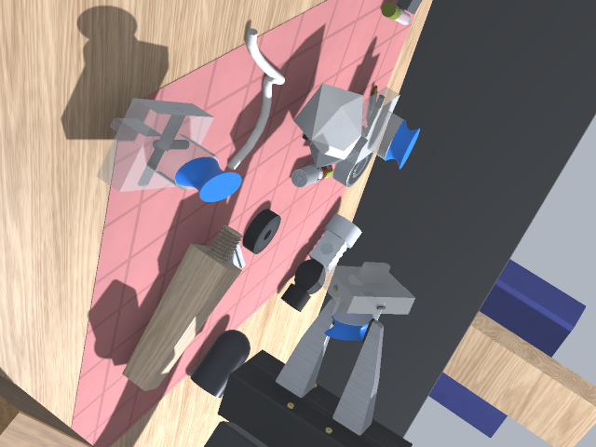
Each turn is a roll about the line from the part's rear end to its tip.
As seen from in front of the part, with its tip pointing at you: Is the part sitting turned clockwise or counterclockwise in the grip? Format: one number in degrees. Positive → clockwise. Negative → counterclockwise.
31
